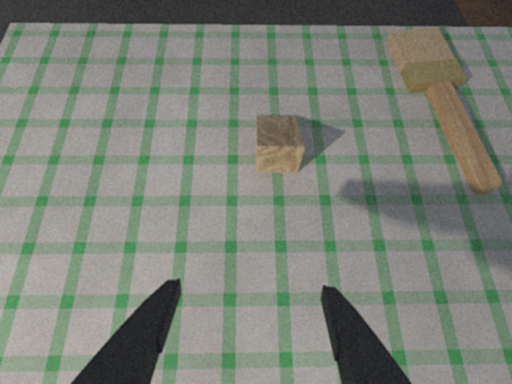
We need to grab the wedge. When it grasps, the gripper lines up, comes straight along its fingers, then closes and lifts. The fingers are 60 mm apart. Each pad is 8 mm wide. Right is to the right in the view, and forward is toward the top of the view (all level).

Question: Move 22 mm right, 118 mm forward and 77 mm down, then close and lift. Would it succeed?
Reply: Yes

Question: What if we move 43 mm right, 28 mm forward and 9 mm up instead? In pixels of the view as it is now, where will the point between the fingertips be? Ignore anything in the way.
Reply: (348, 220)

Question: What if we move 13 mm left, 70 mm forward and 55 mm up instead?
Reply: (217, 65)
